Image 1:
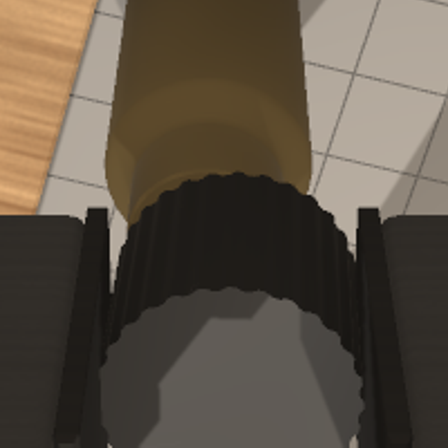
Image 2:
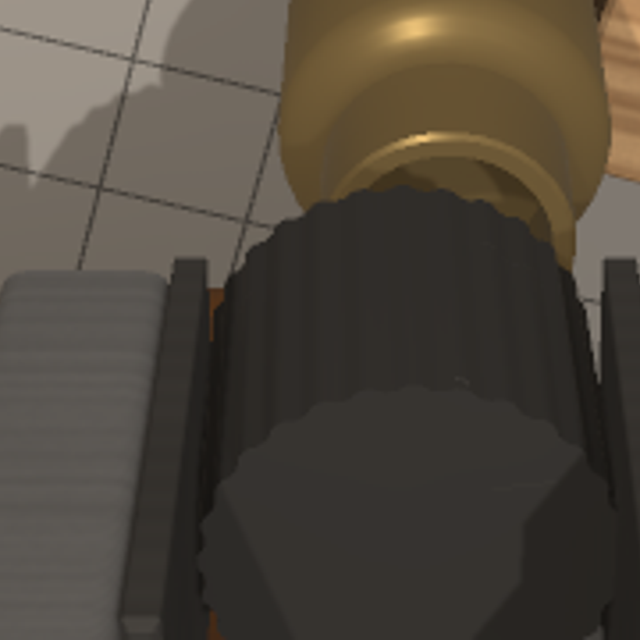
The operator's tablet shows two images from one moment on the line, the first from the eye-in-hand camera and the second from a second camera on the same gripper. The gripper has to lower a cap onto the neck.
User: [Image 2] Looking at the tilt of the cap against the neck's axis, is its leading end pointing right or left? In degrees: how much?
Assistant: left, 2.0°

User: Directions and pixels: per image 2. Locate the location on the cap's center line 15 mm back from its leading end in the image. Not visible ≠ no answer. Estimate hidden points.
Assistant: (407, 500)

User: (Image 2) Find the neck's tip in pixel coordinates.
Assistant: (447, 247)

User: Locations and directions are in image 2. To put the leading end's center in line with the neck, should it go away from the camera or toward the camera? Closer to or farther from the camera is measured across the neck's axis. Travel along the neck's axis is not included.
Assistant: toward

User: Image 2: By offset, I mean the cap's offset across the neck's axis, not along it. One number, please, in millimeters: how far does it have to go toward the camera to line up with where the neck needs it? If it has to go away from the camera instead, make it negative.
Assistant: +1.6 mm

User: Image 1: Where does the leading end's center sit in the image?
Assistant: (236, 276)

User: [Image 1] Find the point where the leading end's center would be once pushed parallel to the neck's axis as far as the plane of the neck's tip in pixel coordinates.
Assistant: (236, 226)

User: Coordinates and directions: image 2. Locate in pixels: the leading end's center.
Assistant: (399, 346)

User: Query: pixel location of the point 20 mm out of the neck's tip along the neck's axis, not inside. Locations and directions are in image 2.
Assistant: (452, 429)

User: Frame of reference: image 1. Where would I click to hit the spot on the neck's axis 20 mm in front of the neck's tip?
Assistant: (203, 357)

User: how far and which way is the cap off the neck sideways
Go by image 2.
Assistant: 3.3 mm left

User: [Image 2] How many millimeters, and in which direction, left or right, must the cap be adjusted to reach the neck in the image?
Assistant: 3.3 mm, right

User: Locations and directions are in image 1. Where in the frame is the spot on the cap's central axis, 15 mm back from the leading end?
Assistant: (231, 366)

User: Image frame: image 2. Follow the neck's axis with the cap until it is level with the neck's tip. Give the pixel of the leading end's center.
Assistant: (399, 268)

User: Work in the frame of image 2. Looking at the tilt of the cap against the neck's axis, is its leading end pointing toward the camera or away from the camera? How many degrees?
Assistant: toward, 1.7°

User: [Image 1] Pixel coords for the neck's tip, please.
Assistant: (206, 239)

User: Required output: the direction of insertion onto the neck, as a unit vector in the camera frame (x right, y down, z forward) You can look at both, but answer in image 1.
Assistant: [0.00, -0.39, 0.92]

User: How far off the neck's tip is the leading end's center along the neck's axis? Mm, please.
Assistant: 9.0 mm

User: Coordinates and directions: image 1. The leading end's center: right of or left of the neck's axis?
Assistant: right

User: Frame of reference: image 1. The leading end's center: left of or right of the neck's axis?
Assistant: right
